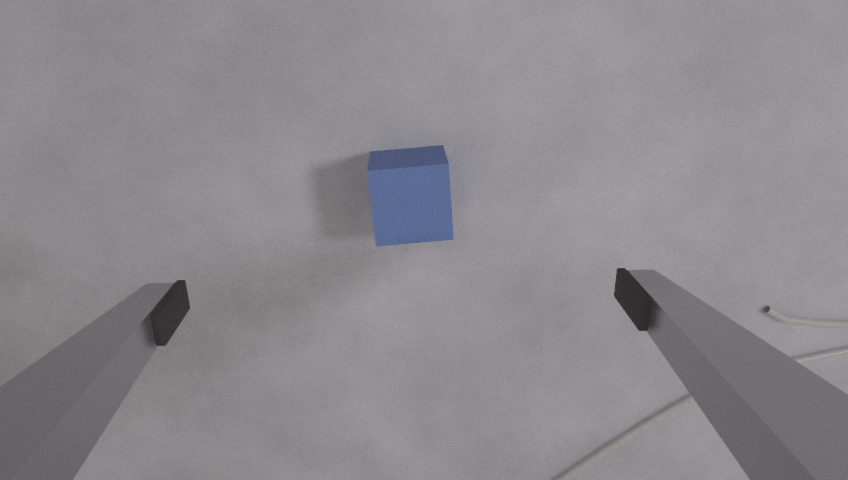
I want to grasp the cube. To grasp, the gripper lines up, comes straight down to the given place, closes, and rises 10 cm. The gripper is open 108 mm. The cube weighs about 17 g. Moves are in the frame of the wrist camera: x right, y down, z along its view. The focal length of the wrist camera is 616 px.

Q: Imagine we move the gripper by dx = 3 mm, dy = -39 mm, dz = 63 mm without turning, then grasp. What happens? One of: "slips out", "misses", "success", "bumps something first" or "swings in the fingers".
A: success

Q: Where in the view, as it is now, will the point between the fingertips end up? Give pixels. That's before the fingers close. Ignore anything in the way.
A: (417, 164)

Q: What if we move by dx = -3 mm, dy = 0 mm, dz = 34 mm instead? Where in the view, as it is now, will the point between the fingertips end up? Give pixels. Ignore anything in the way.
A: (396, 279)

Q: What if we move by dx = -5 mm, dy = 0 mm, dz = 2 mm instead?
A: (384, 287)

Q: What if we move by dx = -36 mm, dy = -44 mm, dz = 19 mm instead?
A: (278, 128)

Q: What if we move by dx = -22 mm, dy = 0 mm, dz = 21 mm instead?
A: (331, 282)

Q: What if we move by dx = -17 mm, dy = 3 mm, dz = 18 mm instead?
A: (347, 293)

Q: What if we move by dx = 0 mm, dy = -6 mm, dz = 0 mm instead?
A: (404, 265)
